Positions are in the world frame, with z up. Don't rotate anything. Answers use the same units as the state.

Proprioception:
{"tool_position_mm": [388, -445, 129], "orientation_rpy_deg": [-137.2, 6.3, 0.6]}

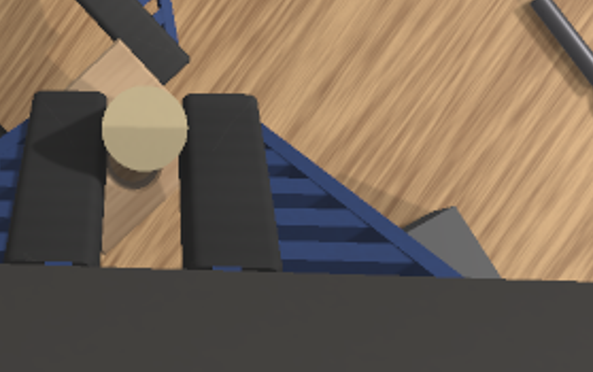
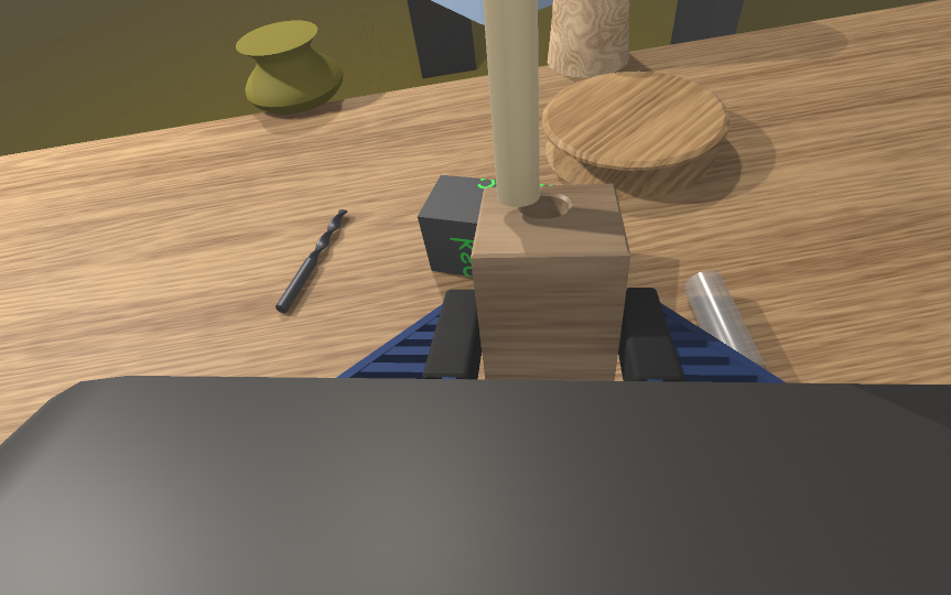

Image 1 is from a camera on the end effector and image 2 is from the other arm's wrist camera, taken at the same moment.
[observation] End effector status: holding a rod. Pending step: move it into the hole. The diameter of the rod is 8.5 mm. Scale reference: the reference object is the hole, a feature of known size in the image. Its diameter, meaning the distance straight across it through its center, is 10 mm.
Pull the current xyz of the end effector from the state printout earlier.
[388, -445, 129]
